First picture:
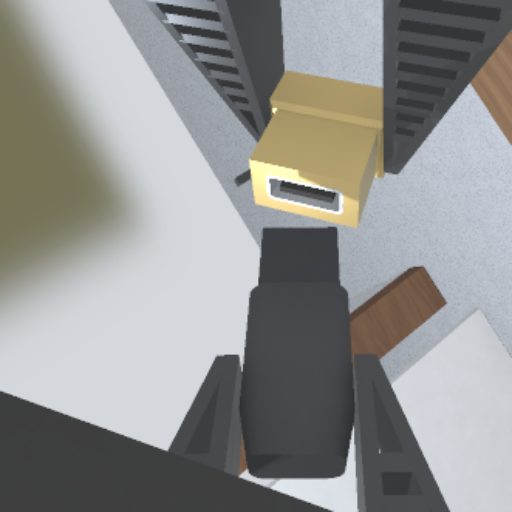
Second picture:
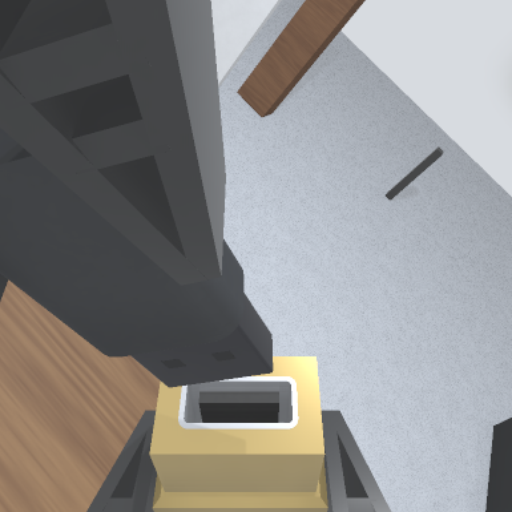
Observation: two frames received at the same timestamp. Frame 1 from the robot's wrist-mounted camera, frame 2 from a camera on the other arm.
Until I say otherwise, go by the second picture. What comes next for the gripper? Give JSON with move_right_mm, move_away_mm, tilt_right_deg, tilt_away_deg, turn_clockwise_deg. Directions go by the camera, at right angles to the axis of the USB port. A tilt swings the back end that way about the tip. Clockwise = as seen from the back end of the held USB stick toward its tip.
{"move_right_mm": 1.6, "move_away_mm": -1.3, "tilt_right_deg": 18, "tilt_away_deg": 2, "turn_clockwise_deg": 0}
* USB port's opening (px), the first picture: [304, 194]
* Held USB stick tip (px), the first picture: [300, 235]
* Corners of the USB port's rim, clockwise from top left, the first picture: [268, 177], [339, 193], [339, 212], [271, 196]
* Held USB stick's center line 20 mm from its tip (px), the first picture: [298, 348]
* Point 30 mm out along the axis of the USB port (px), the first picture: [234, 356]
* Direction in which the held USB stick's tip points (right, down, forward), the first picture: [0.00, -0.62, 0.78]
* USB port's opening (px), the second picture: [238, 401]
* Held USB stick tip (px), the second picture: [220, 361]
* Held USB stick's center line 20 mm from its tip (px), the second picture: [130, 261]
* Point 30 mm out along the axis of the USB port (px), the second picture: [227, 229]
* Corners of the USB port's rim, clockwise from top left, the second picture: [187, 381], [291, 381], [293, 423], [183, 423]
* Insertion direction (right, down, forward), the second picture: [0.00, 0.72, 0.69]
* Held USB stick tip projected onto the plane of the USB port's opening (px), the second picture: [224, 392]
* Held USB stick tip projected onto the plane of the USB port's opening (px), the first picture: [314, 201]

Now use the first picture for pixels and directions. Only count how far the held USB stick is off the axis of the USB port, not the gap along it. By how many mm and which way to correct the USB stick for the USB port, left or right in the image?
2 mm left

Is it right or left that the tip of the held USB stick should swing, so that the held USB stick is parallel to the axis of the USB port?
Right

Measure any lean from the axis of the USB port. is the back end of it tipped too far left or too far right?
right

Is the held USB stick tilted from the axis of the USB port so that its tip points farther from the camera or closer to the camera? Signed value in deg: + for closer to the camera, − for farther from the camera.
-9.4

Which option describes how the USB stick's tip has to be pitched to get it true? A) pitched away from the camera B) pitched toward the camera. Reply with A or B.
B
